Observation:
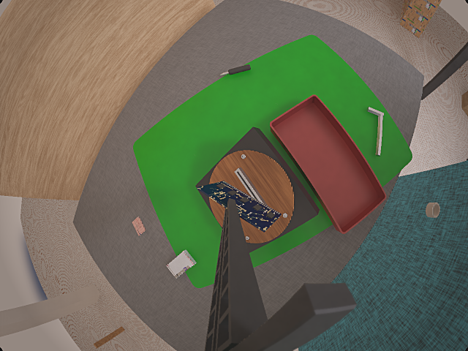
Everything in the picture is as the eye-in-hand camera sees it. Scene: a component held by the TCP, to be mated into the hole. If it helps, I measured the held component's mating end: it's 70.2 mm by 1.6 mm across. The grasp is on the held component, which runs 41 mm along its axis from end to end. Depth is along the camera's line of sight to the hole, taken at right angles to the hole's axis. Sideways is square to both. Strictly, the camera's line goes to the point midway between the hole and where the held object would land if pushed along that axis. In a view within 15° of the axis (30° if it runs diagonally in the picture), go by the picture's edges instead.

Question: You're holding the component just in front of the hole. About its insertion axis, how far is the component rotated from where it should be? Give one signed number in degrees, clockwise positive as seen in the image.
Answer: -28°
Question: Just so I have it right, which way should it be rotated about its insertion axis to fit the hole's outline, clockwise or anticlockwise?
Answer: Clockwise
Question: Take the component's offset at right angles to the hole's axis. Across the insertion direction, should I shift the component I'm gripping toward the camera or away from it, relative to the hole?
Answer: I should shift it away from the camera.
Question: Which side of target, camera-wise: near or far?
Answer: Near.
